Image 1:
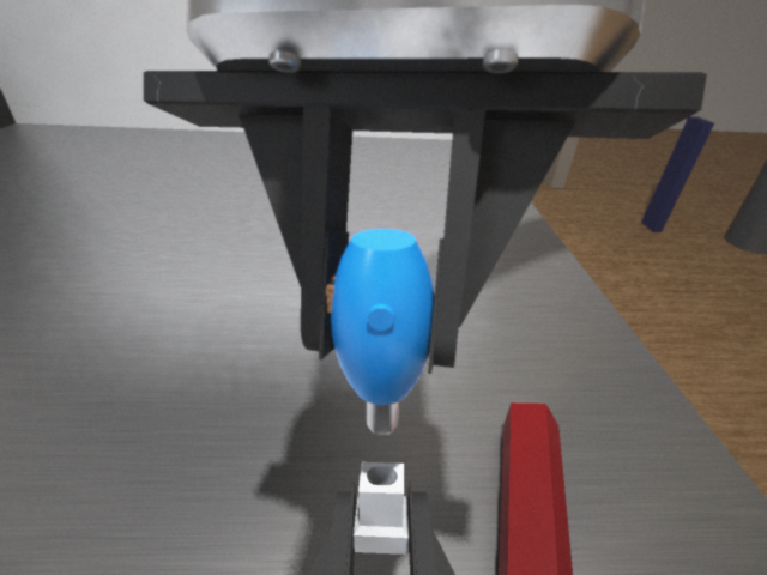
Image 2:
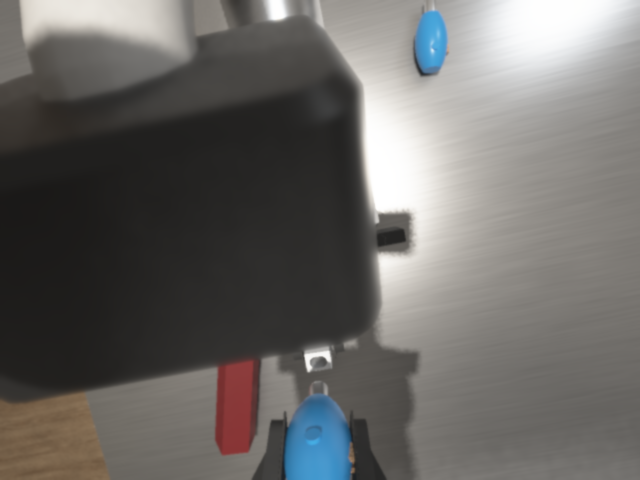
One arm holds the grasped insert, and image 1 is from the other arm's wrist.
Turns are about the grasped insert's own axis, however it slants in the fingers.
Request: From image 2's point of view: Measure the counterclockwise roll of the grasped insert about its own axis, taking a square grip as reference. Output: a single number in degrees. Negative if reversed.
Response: 9
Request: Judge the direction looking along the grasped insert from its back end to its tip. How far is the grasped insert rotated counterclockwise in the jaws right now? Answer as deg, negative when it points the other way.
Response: 9
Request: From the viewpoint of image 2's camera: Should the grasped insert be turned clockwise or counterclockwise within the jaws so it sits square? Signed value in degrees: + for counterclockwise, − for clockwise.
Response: -9
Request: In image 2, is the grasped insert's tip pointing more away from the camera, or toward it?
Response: Away
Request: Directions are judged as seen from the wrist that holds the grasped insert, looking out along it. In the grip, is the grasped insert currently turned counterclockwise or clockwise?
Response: Counterclockwise
